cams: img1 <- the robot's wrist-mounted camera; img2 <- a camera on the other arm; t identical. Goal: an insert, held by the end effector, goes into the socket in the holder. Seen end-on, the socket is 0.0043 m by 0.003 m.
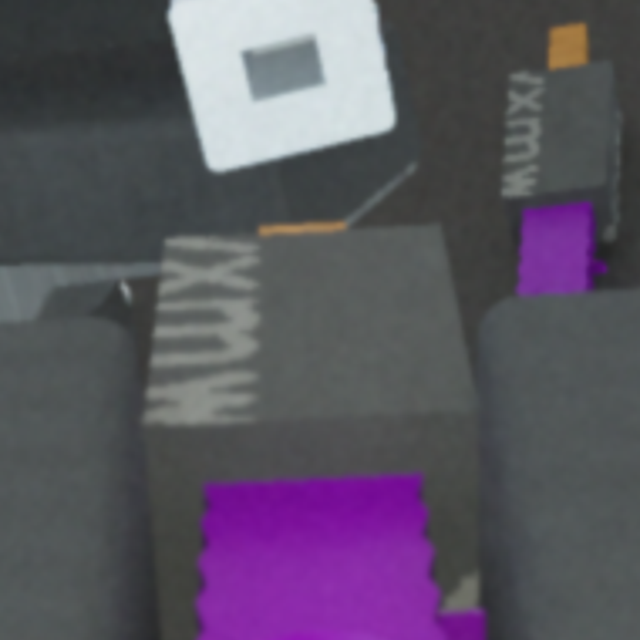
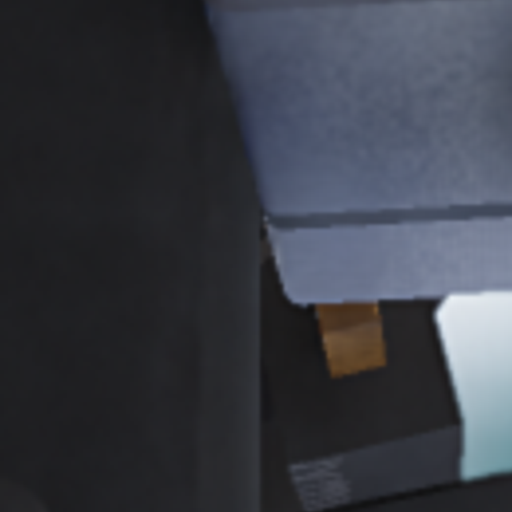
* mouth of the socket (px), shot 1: (283, 67)
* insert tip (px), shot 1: (303, 251)
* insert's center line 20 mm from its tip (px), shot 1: (310, 425)
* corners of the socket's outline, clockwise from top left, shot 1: (239, 51), (315, 31), (327, 84), (252, 103)
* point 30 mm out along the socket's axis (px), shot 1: (287, 257)
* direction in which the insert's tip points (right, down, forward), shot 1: [0.02, -0.54, 0.84]
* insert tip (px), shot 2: (341, 286)
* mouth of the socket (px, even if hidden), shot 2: (403, 159)
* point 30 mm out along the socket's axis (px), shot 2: (412, 327)
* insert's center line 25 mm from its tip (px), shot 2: (359, 388)
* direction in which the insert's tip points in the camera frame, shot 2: [-0.04, -0.26, -0.96]
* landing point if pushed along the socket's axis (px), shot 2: (319, 162)
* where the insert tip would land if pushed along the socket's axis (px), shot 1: (298, 123)
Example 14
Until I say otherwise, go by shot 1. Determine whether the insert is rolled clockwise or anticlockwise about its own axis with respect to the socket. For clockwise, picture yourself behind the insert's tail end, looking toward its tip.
clockwise
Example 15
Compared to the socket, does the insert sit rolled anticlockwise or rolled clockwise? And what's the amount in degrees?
11° clockwise
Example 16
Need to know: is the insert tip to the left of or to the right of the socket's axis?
right
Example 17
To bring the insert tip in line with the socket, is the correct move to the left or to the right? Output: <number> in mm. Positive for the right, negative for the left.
-0.7
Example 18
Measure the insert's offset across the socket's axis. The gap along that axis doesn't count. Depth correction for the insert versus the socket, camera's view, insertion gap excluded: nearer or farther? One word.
nearer
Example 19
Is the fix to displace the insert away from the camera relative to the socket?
No
